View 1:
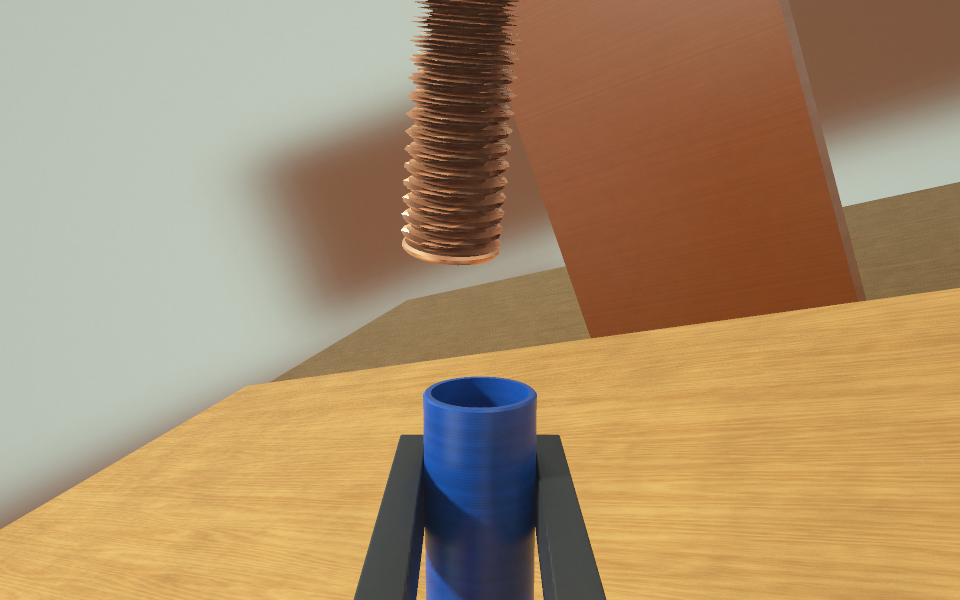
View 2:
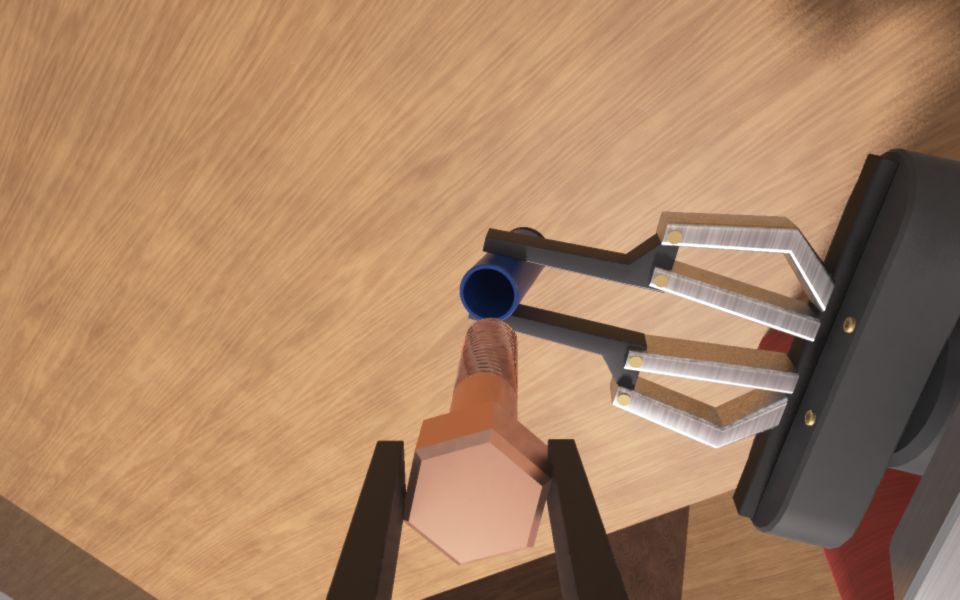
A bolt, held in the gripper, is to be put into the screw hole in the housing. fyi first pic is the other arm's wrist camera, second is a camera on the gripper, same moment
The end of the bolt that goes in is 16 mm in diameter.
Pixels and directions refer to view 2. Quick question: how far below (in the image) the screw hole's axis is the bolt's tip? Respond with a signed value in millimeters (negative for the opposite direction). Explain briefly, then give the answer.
Leading end at (490, 342), screw hole at (488, 293)
Gap along the axis ≈ 26.0 mm
Pushed straight in, it lands at (510, 314)
Its miss has a component of 18.4 px down in the image
Scale that way ≈ 2.92 px/mm
Offset = 18.4 / 2.92 = 6.3 mm
Final answer: +6.3
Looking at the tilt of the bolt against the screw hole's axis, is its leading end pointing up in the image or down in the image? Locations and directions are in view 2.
down
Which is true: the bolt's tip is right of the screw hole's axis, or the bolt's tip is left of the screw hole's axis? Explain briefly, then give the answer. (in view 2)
Leading end at (490, 342), screw hole at (488, 293)
Gap along the axis ≈ 26.0 mm
Pushed straight in, it lands at (510, 314)
Its miss has a component of 22.3 px right
Scale that way ≈ 3.0 px/mm
Offset = 22.3 / 3.0 = 7.4 mm
Final answer: right
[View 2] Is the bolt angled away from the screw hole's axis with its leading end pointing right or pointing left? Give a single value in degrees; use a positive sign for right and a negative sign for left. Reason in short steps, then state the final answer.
Leading end at (490, 342)
50 mm back along its center line: (483, 414)
If it were straight, that would be at (437, 419)
The difference has a component of 45.4 px right
At about 4.22 px/mm, that's 45.4 / 4.22 = 10.8 mm
Its rear end leans asin(10.8 / 50) = 12° that way, so its leading end points left
Final answer: -12
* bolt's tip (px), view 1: (450, 249)
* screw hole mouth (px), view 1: (479, 391)
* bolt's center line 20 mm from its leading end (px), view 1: (459, 120)
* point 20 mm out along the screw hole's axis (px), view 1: (479, 279)
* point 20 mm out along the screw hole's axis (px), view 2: (471, 313)
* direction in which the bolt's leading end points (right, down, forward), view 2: [0.05, -0.27, 0.96]
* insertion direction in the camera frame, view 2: [0.26, -0.30, 0.92]
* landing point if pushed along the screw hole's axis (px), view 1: (451, 407)
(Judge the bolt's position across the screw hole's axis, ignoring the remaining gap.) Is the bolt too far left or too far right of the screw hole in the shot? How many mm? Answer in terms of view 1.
Left, 4.8 mm
